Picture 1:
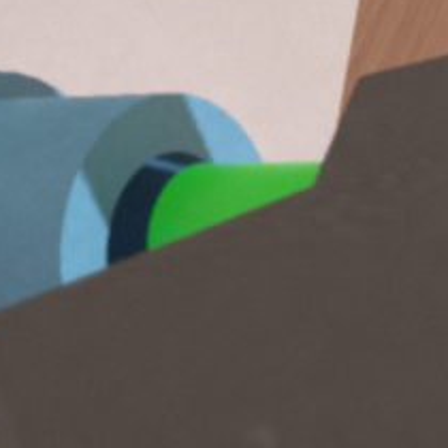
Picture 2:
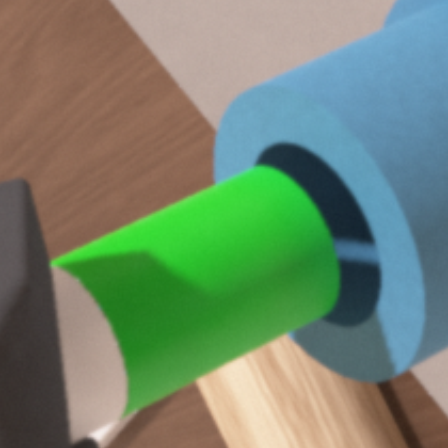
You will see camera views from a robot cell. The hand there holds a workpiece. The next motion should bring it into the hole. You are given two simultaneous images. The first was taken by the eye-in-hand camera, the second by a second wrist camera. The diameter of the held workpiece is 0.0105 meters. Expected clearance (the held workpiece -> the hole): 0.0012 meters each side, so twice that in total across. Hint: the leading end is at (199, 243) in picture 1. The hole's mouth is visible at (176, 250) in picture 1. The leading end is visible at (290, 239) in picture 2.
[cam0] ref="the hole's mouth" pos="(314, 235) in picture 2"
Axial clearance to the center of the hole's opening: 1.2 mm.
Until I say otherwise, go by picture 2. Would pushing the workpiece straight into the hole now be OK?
Yes. It's lined up and straight, so slide it straight in.
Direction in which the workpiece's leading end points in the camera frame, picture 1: [-0.85, 0.08, 0.52]
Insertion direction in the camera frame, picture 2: [0.83, -0.35, 0.44]
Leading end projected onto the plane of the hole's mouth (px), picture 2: (305, 232)
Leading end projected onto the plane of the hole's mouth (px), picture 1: (185, 243)
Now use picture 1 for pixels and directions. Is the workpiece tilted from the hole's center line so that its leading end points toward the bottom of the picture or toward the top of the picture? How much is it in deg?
0°
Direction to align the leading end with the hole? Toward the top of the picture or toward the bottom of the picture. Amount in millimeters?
0.4 mm down
